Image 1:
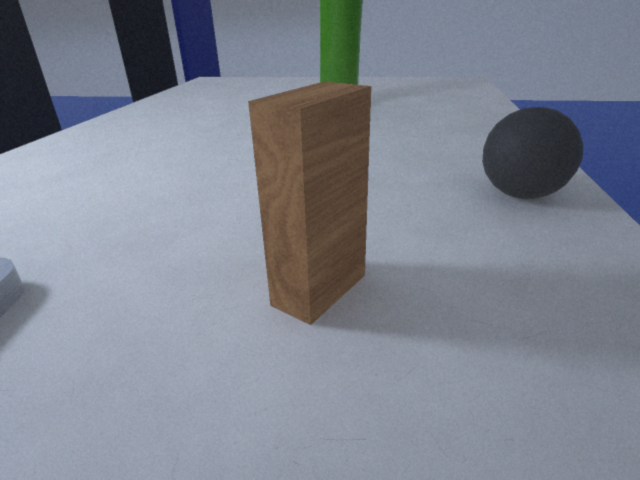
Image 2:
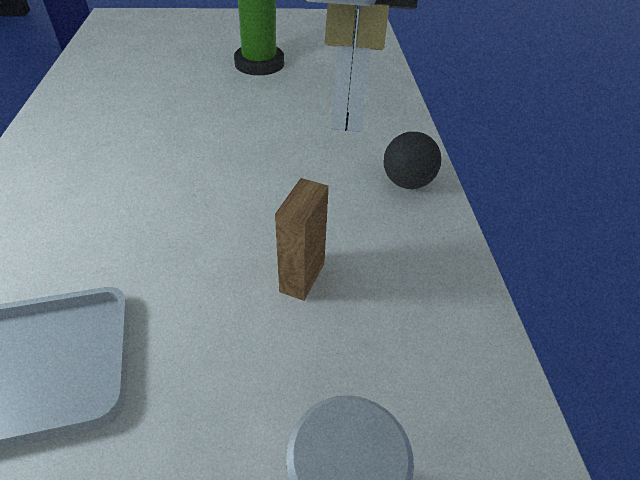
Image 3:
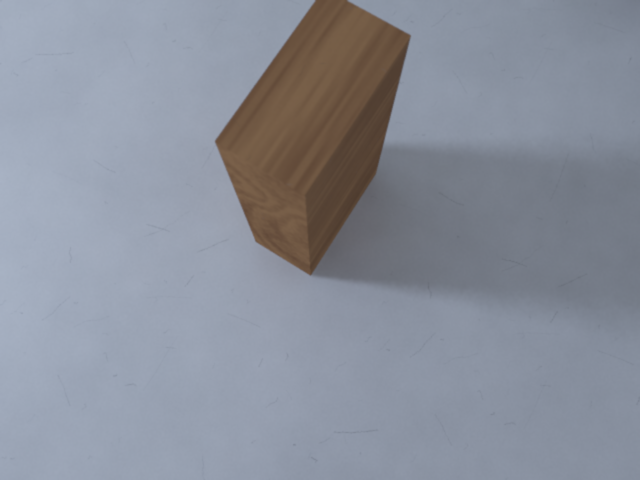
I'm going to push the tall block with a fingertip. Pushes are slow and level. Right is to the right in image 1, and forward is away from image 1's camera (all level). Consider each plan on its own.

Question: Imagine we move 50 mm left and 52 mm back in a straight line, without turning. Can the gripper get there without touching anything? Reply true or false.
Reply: true

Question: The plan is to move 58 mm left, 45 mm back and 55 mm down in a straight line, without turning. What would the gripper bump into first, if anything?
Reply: The tall block

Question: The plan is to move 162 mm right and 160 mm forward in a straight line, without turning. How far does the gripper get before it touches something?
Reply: All the way

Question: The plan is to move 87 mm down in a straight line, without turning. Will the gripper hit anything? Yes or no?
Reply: No
